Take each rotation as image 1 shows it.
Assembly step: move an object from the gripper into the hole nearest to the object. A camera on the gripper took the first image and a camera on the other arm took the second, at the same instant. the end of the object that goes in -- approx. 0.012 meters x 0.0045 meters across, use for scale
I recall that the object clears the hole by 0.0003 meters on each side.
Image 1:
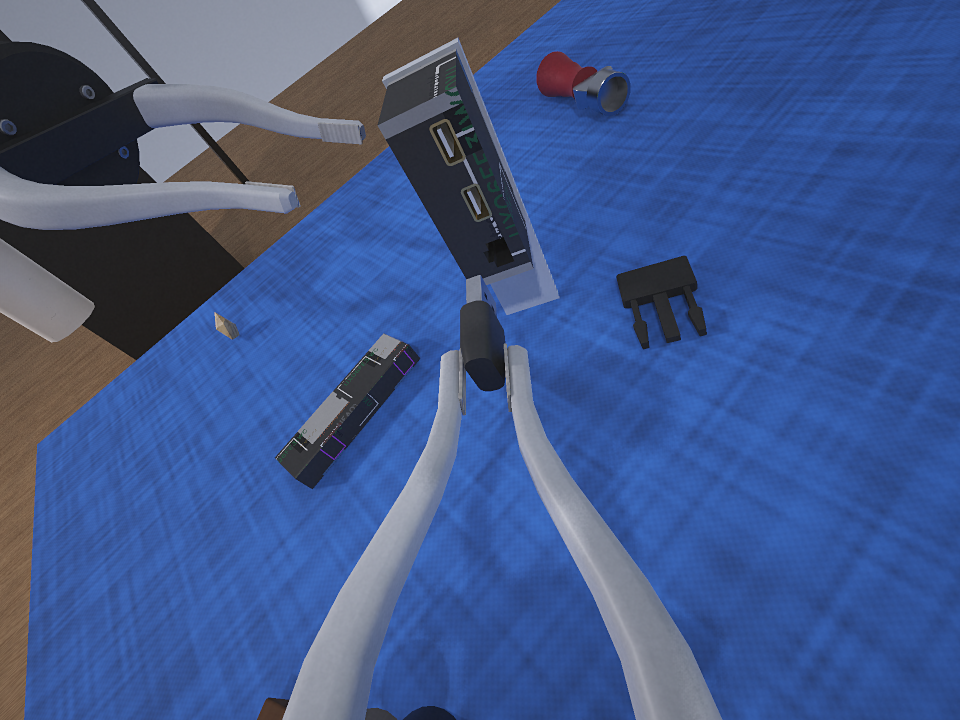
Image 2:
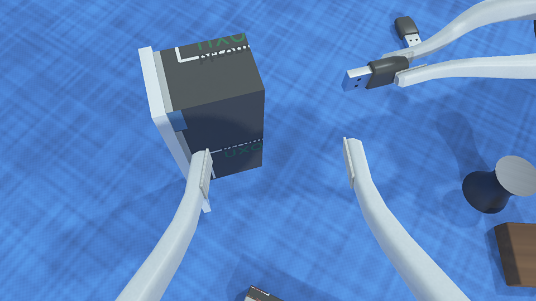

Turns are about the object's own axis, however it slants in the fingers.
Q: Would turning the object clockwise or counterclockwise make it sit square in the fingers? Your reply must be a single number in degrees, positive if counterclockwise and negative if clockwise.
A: -17
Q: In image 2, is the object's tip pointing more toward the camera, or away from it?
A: toward
